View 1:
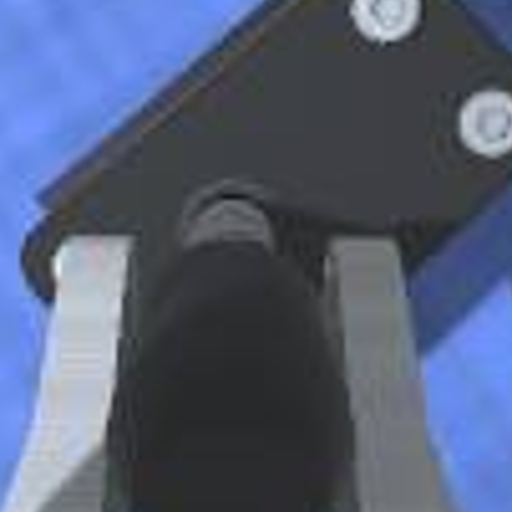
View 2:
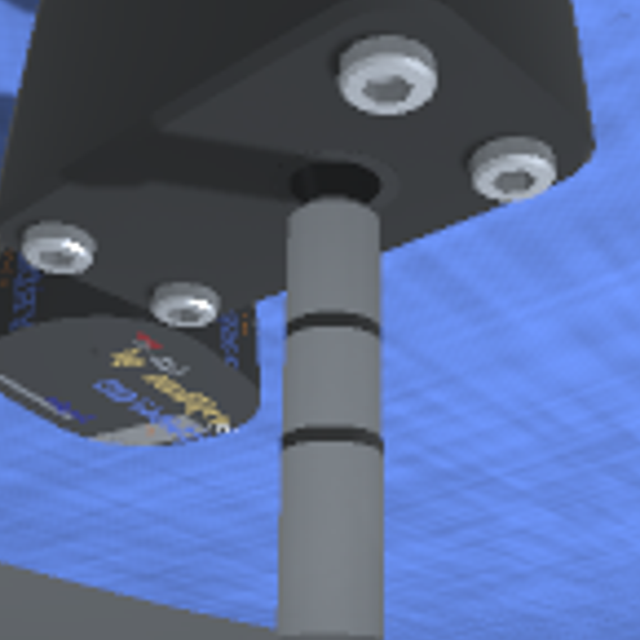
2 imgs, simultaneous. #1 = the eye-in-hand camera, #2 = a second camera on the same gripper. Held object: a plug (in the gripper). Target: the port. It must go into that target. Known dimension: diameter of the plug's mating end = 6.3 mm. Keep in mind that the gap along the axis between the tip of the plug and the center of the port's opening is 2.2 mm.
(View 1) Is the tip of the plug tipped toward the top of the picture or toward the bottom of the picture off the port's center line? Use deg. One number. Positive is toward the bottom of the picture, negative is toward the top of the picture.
0.0
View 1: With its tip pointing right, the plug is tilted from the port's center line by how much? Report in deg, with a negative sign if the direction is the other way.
0.0
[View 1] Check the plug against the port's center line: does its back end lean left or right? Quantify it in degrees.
0.0 deg
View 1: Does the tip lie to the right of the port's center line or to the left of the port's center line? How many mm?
0.0 mm
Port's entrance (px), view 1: (231, 229)
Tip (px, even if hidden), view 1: (231, 234)
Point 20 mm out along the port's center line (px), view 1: (231, 277)
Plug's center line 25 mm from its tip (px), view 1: (231, 301)
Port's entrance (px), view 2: (334, 185)
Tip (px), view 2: (334, 212)
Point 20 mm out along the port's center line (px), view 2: (331, 460)
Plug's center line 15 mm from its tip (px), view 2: (332, 418)
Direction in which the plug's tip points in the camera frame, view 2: [0.00, -0.86, 0.52]
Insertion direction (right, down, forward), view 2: [0.00, -0.86, 0.52]
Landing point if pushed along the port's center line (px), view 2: (334, 185)
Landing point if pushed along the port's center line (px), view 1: (231, 229)
